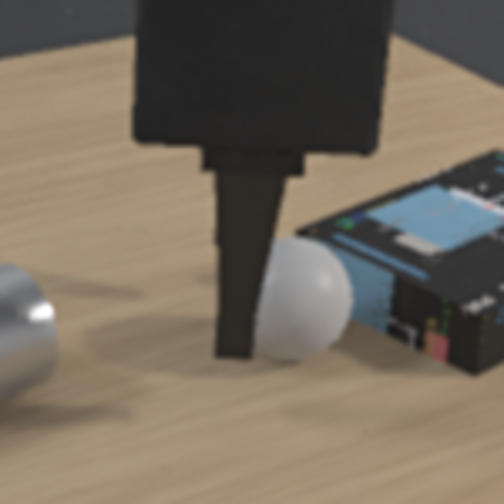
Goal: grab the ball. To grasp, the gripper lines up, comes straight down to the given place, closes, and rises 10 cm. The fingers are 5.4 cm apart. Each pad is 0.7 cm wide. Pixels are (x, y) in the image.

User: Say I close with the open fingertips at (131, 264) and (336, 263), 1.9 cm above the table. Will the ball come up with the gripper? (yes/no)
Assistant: no
